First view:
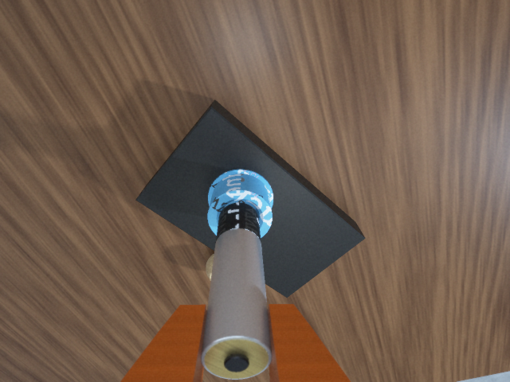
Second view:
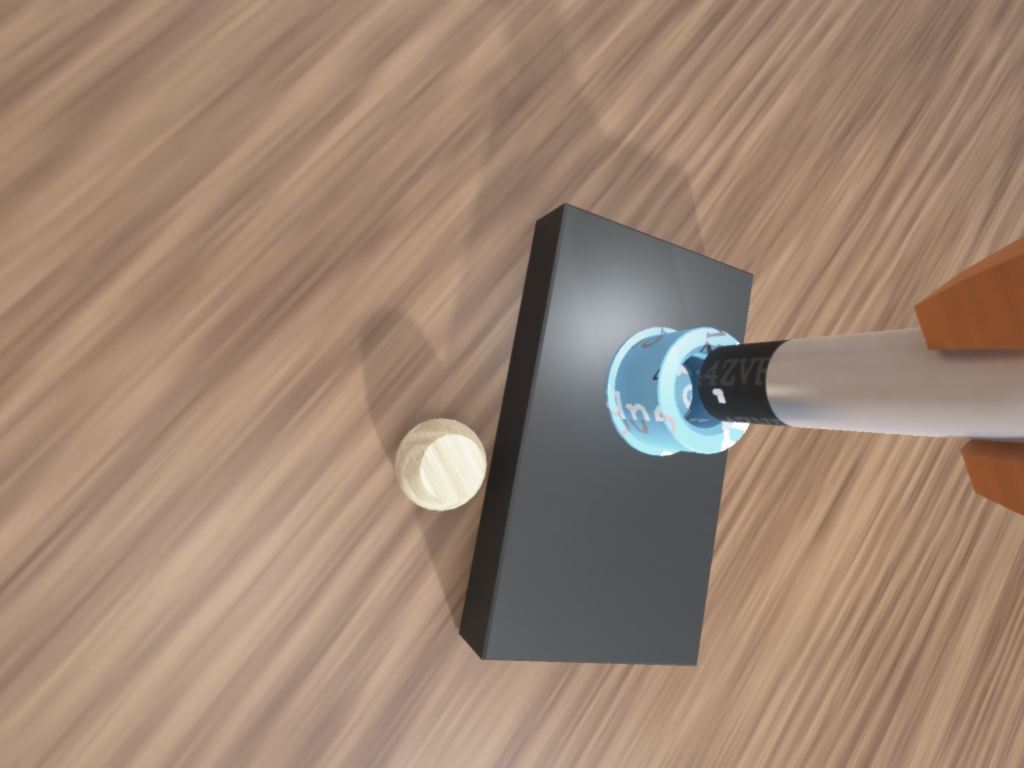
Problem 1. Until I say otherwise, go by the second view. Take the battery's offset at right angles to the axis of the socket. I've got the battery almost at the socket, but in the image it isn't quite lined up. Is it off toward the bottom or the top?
top
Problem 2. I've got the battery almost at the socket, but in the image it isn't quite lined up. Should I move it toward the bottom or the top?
bottom
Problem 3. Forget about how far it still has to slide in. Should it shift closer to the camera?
Yes
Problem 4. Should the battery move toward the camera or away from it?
toward
